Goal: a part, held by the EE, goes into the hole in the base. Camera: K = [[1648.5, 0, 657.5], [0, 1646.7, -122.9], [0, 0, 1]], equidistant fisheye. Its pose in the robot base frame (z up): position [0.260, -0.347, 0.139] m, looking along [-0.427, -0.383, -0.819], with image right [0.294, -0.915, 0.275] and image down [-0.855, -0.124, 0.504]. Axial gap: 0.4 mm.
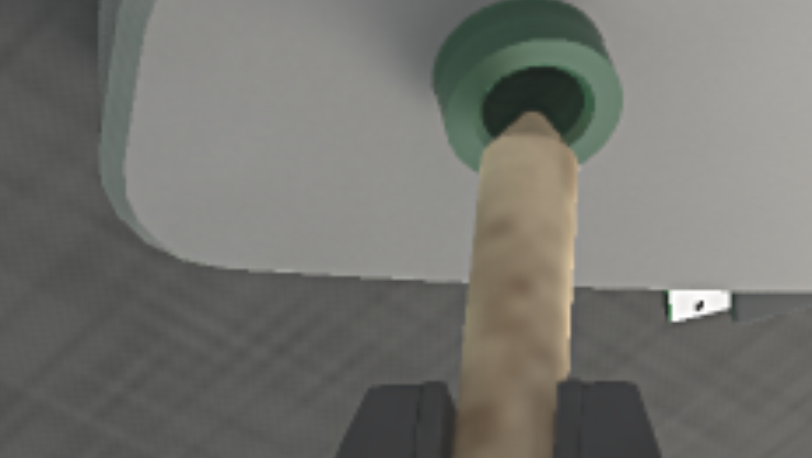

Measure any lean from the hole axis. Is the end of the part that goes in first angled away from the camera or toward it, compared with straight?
toward
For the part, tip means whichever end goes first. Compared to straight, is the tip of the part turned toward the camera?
Yes
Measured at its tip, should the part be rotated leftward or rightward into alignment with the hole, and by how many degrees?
Leftward, 18.3°
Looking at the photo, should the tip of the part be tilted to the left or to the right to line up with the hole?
To the left.
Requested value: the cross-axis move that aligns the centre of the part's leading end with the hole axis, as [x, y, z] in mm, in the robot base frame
[0.2, -0.2, 0.0]
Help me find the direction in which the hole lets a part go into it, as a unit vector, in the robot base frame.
[0.00, 0.00, -1.00]
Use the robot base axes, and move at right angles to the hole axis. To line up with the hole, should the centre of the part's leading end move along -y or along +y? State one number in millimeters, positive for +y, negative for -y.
0
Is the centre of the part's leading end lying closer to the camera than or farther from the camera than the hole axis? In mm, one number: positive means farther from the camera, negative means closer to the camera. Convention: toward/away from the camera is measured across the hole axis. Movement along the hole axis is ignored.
0
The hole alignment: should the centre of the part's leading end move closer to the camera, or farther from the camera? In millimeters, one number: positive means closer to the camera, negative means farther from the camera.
0
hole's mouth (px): (535, 113)
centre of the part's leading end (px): (533, 119)
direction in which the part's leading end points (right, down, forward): [0.01, -0.67, 0.74]
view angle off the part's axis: 51.1 degrees
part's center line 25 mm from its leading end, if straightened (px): (618, 359)
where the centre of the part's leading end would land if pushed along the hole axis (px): (531, 115)
